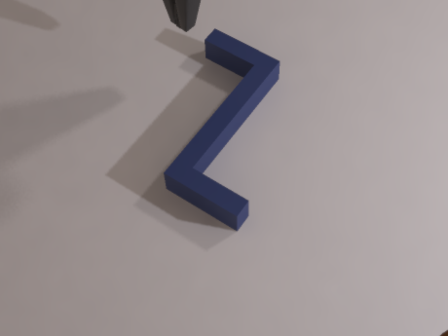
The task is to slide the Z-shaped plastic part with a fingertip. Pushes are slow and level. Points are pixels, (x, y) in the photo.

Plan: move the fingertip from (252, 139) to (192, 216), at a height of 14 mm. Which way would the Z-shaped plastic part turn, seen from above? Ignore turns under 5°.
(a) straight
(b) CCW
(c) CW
c

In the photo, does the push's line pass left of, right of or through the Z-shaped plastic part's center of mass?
Right of it

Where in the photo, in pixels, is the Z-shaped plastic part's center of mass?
(225, 122)

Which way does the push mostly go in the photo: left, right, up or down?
down
